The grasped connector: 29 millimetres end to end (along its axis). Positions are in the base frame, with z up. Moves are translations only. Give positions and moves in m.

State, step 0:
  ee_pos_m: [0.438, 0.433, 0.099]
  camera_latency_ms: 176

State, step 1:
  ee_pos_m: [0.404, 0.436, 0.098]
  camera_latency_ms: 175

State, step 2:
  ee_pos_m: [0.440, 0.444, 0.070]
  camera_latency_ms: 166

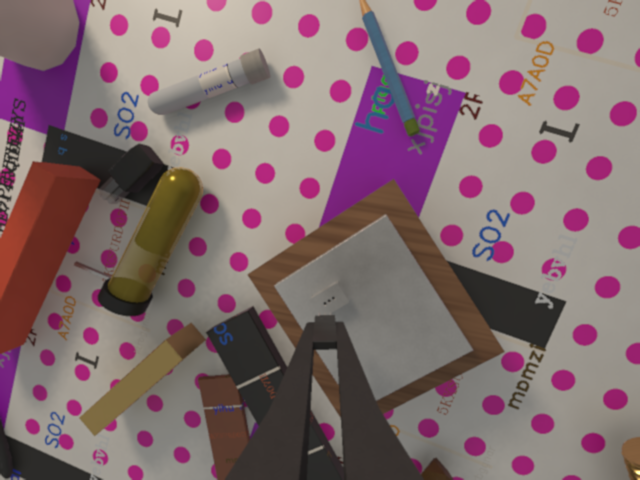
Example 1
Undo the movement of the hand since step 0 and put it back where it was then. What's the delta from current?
[-0.002, -0.011, 0.029]
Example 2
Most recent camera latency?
166 ms
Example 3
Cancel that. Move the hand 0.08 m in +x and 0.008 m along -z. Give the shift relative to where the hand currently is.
[0.080, 0.000, -0.008]
